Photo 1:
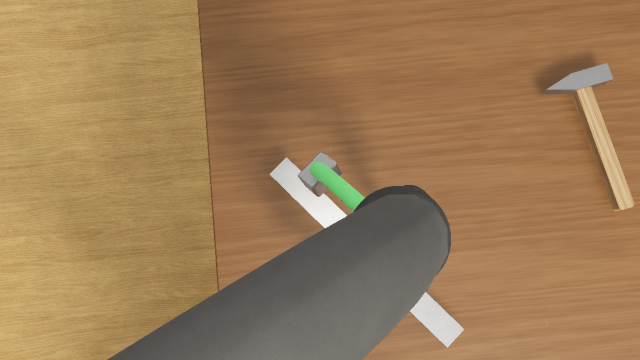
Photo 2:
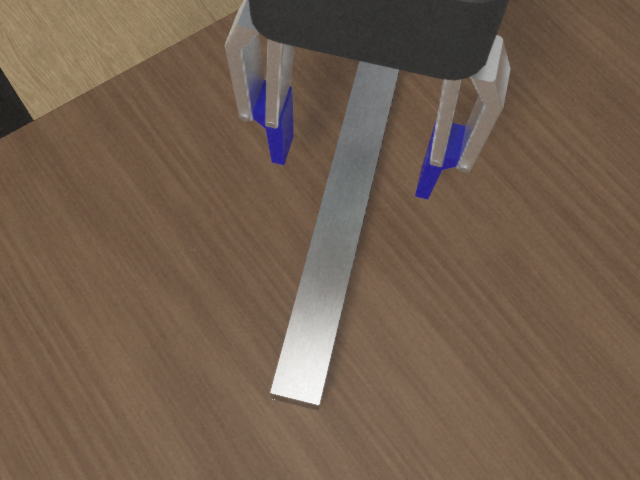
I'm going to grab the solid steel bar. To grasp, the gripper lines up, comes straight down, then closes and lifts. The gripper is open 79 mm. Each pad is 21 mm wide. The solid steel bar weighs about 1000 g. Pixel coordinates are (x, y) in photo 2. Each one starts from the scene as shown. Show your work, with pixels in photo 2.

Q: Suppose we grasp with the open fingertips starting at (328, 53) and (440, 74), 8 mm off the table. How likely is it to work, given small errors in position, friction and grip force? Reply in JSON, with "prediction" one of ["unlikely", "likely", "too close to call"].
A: Way in: clear.
The fingers overlap it by 10 mm from their tips.
They meet a corner or a slope.
That's too steep for friction to hold.
Answer: {"prediction": "unlikely"}

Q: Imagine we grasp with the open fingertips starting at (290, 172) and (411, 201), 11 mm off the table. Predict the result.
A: Way in: clear.
The fingers overlap it by 6 mm from their tips.
Width at the pads: 27 mm
Once gripped, the pads press on it head-on.
Weight: about 1000 g
Center of mass: (348, 189), 2 mm horizontally from the middle of where it's gripped
The pads can hold that.
Answer: It's held firmly, and lifts cleanly.
